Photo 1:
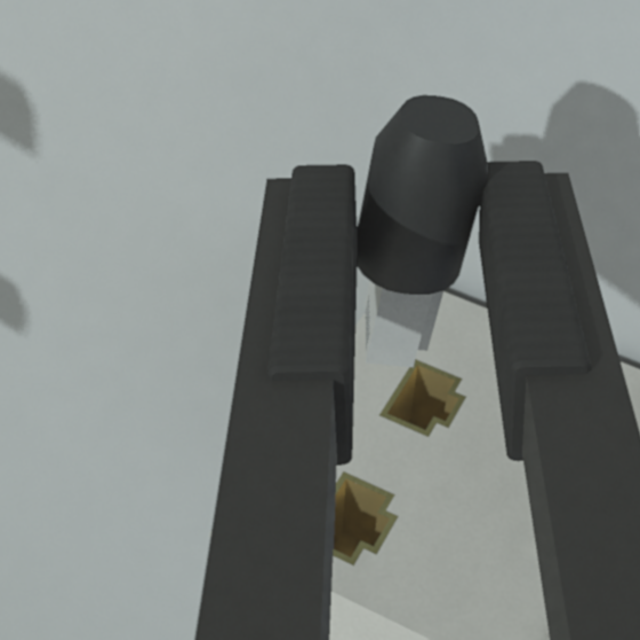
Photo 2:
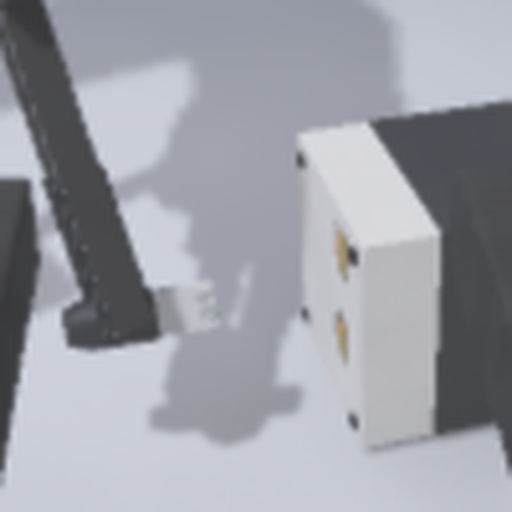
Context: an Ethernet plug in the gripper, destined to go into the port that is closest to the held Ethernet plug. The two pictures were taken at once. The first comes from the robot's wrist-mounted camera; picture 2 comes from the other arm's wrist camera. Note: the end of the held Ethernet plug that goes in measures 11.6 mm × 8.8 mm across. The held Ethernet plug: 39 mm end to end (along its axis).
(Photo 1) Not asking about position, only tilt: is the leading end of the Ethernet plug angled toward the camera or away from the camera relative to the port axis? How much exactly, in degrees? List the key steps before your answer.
If it were straight, the Ethernet plug would be seen about 42° from end-on
It's seen about 44° from end-on
Its tail end leans 44 - 42 = 2° away from the camera, so its leading end points toward the camera
=> Toward, 2 degrees
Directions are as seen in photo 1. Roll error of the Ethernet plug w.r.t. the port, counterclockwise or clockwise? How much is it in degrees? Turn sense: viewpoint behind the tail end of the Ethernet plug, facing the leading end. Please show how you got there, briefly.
Across its leading end, its midline runs from (357, 332) to (418, 338)
Matched to the port, that would run from (361, 322) to (415, 348)
So it's rolled about 27° counterclockwise
=> Counterclockwise, 27 degrees
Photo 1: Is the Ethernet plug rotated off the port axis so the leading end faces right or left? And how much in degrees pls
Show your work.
Leading end at (388, 335)
30 mm back along its center line: (427, 173)
If it were straight, that would be at (404, 174)
The difference has a component of 22.5 px right
At about 7.97 px/mm, that's 22.5 / 7.97 = 2.8 mm
Its tail end leans asin(2.8 / 30) = 5° that way, so its leading end points left
=> Left, 5 degrees
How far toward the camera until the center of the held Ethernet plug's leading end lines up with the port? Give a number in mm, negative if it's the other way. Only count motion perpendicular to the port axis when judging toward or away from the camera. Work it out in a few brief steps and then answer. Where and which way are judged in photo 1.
Photo 1: leading end at (388, 335), port at (348, 517)
Photo 2: leading end at (214, 302), port at (342, 253)
Let g be the gap along the axis, d the offset away from photo 1's camera, and s the offset to the right in photo 1
s ≈ 3.5 mm
In photo 1 it looks 25.1 mm out along the axis: 0.55 g + 0.83 d - 0.01 s = 25.1
In photo 2 it looks 34.0 mm out along the axis: 0.97 g + 0.05 d + 0.22 s = 34.0
Solving: g = 33.9 mm, d = 7.9 mm
=> 7.9
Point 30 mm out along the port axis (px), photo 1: (358, 393)
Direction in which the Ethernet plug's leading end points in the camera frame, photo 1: [-0.17, 0.75, 0.64]
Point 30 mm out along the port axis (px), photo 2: (226, 272)
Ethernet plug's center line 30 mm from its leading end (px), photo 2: (97, 322)
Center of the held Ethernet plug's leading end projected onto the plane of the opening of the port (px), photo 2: (342, 280)
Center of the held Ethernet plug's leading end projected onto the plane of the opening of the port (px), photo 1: (374, 476)
